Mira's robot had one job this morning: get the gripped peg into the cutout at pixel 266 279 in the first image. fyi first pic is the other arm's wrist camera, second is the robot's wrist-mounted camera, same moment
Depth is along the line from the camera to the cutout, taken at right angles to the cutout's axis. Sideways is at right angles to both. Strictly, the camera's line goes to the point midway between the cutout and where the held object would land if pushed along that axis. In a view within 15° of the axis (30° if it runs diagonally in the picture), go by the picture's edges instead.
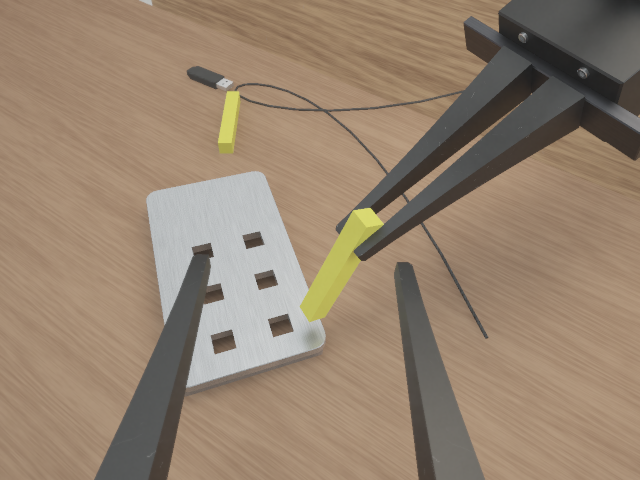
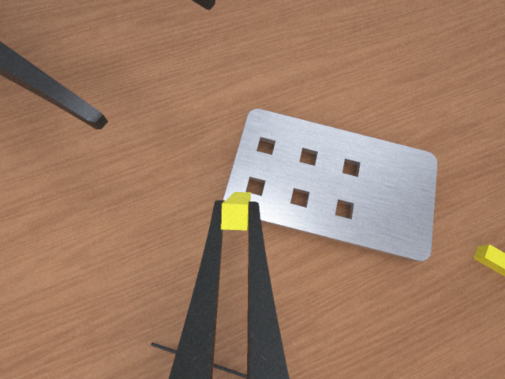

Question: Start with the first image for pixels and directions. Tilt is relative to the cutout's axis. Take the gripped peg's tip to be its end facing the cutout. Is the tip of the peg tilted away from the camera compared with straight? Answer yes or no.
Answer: no
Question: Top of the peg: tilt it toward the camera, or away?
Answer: Toward
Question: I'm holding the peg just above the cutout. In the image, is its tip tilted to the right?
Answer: No
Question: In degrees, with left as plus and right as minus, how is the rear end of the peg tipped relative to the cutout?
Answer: -20°
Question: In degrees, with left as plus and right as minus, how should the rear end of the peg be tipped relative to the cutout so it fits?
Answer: +20°
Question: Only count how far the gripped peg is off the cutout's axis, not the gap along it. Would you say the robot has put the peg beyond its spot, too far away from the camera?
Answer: No
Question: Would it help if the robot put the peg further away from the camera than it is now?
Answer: Yes
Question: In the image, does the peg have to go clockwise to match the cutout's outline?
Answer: Yes.
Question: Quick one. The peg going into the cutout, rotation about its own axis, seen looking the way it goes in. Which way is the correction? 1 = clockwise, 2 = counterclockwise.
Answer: 1
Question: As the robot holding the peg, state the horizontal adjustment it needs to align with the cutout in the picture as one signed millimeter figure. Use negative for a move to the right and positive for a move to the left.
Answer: +26.8 mm
